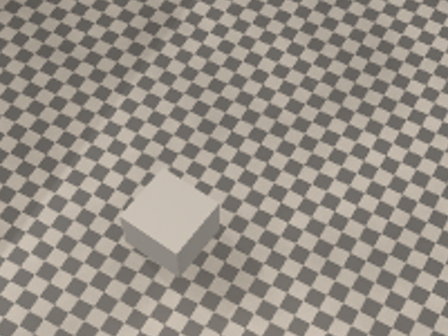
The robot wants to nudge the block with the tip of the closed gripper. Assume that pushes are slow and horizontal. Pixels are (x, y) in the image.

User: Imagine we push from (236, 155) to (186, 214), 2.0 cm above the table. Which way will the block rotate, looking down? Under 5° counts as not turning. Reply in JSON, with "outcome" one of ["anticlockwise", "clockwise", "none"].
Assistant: {"outcome": "clockwise"}
